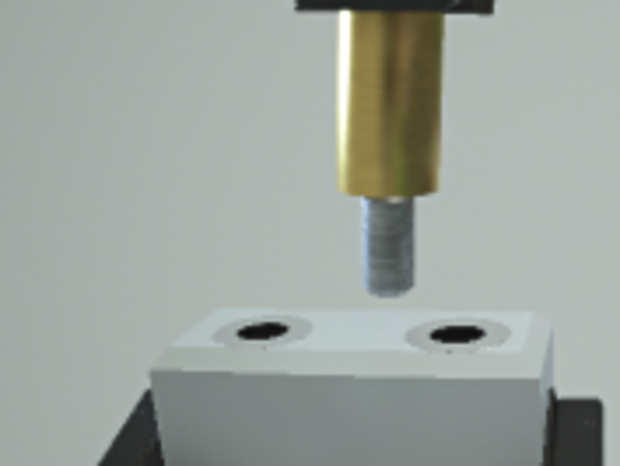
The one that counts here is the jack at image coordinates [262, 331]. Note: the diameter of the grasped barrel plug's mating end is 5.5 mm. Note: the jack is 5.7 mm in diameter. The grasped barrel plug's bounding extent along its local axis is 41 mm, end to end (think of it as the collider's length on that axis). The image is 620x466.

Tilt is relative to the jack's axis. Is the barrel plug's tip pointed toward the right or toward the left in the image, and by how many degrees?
Toward the left, 3°
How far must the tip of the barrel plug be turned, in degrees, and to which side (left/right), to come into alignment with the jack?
3 degrees, right
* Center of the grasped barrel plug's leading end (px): (388, 292)
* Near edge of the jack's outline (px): (261, 340)
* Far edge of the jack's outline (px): (263, 323)
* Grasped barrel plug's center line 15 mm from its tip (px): (388, 149)
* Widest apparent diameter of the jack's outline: 54 px
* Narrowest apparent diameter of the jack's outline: 17 px
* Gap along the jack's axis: 2.9 mm
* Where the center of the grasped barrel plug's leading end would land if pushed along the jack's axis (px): (390, 319)
